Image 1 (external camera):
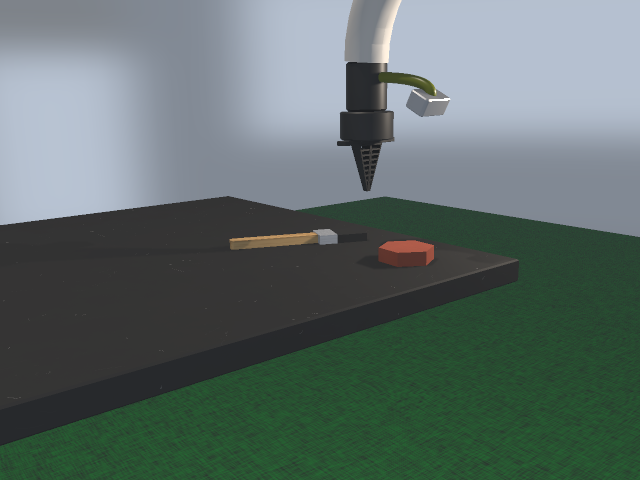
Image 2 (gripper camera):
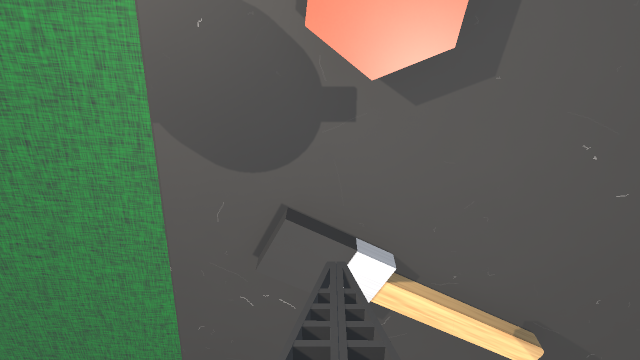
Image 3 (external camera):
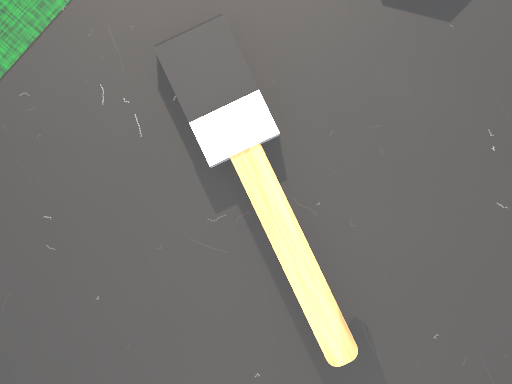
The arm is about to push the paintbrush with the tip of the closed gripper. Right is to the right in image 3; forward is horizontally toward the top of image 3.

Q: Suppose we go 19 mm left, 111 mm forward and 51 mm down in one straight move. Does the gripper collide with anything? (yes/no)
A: no
